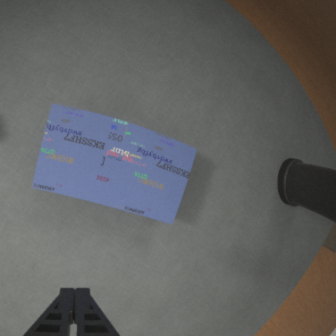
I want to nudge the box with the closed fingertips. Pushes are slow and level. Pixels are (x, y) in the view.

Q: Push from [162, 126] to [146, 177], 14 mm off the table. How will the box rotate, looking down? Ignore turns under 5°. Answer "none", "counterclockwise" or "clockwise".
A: clockwise
